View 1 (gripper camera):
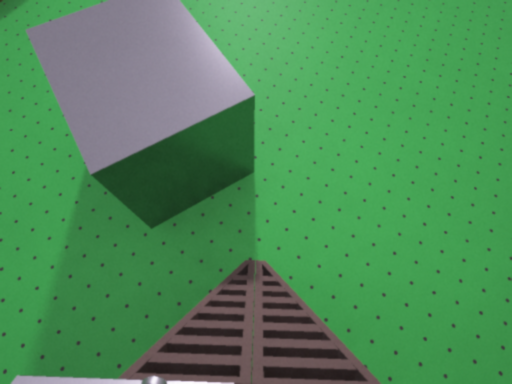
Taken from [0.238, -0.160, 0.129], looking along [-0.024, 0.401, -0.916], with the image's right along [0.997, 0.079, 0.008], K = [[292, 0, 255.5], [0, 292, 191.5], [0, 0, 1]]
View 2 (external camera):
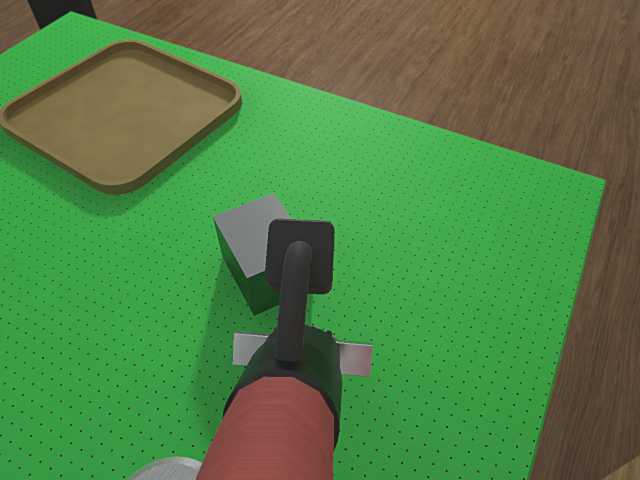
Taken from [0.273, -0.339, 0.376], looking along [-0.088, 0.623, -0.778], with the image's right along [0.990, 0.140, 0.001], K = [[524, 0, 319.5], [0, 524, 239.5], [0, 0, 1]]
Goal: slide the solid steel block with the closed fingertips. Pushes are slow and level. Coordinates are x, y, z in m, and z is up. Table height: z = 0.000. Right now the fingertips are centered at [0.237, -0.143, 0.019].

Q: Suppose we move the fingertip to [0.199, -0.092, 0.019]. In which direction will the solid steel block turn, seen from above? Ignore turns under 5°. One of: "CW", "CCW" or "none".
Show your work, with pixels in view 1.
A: The push goes from [255, 268] to [178, 145].
In view 1, it goes mostly up.
The center of mass is at [157, 111]. Projected to the push's height, it's at [163, 124].
The push's line passes through the center of mass.
Pushing up, through the center of mass, slides it with almost no turn.
Answer: none
